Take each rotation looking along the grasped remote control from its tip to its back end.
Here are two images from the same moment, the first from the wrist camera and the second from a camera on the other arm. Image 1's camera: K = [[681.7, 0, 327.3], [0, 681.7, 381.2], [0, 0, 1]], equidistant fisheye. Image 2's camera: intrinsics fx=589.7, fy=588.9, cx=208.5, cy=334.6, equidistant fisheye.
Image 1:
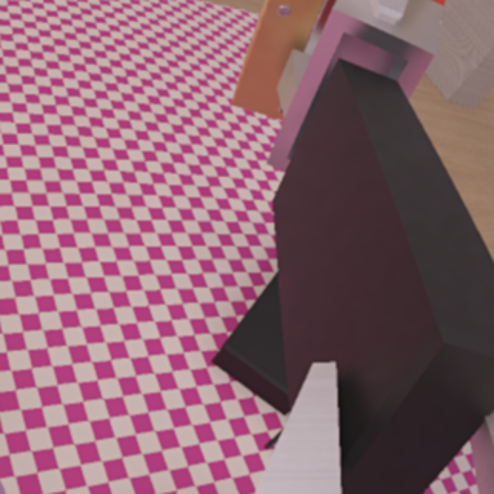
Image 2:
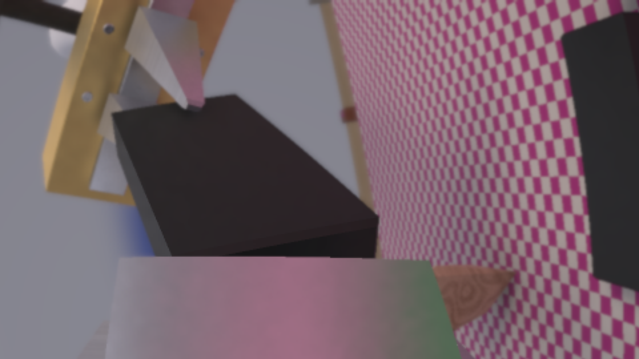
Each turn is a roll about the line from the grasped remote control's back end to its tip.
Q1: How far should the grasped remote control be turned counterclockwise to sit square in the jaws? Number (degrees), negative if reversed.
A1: -24

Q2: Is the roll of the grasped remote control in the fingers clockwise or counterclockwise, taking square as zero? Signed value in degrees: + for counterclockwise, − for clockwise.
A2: 24

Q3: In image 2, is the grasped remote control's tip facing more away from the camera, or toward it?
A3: toward
